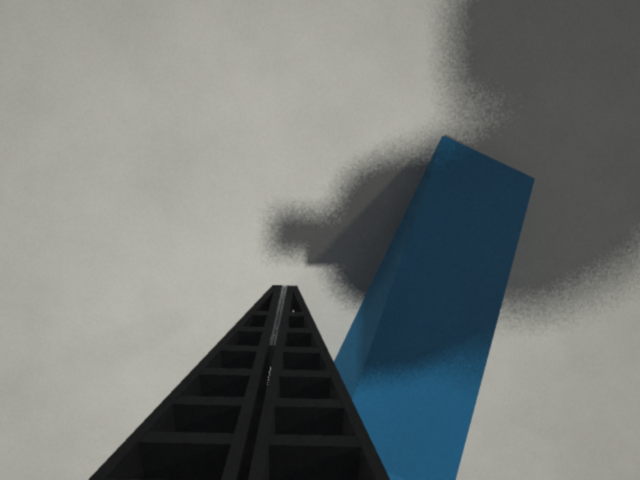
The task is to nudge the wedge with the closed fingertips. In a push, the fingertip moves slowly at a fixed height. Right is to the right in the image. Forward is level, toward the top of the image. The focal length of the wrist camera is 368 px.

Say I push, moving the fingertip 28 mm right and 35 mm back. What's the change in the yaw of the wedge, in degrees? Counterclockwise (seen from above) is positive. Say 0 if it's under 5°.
18

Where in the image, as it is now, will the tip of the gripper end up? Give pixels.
[364, 388]

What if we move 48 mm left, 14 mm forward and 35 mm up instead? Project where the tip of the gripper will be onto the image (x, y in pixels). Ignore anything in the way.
[75, 282]
